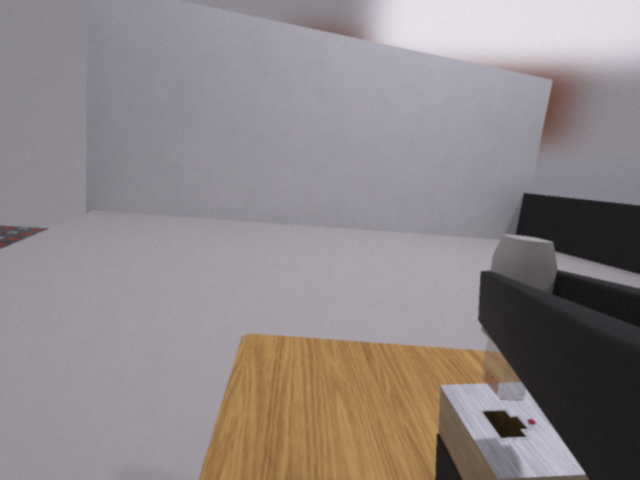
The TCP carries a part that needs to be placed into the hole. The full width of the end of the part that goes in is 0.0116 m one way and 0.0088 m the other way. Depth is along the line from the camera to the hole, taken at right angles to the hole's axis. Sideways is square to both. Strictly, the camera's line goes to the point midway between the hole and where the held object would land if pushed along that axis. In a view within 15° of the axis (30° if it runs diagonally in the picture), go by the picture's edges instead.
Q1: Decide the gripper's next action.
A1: Tilt the part's rear end 5° to the left and 5° nearer to the camera, pivoting on its tip. Shift the part 1.0 mm to the right and 3.7 mm further from the camera. Then slide it straight in.
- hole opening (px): (503, 423)
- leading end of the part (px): (501, 389)
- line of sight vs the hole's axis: 57°
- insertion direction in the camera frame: [0.02, 0.98, 0.18]
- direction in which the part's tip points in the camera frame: [-0.09, 0.98, 0.15]
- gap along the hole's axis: 12.9 mm
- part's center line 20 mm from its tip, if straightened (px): (505, 323)
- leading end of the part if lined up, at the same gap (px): (505, 384)
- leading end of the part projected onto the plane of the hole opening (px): (498, 430)
